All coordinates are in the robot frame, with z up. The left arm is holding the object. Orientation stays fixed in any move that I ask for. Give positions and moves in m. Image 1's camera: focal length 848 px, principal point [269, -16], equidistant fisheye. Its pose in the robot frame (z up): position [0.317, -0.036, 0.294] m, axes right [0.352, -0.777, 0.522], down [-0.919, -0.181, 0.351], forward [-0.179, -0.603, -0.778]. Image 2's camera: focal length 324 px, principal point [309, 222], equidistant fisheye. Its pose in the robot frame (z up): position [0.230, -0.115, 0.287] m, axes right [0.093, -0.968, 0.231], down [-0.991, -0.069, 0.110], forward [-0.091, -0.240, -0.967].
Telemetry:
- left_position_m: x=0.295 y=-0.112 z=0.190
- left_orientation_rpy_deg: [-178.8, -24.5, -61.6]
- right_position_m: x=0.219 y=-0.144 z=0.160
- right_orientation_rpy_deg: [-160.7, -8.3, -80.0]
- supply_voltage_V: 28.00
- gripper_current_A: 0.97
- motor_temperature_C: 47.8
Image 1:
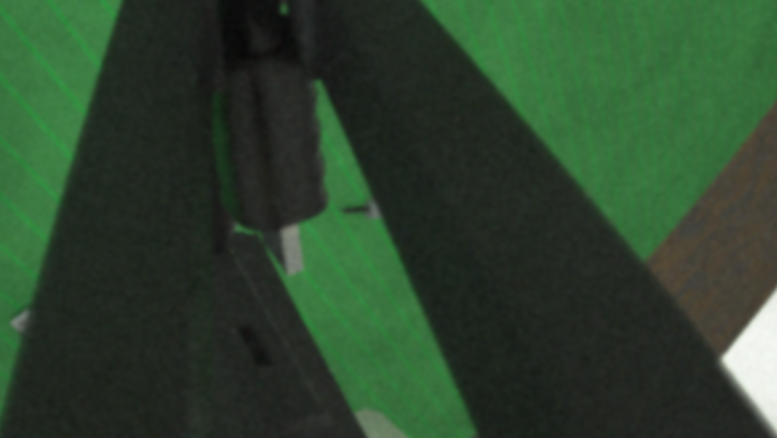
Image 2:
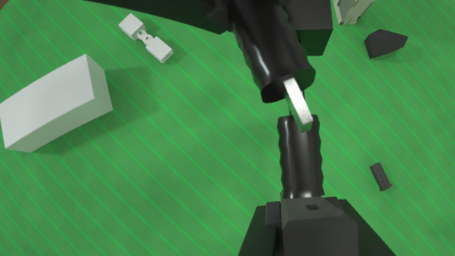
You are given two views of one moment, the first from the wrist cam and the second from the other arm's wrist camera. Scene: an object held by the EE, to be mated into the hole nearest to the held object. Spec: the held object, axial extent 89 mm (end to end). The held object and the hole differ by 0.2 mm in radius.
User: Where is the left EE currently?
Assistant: x=0.295 y=-0.112 z=0.190
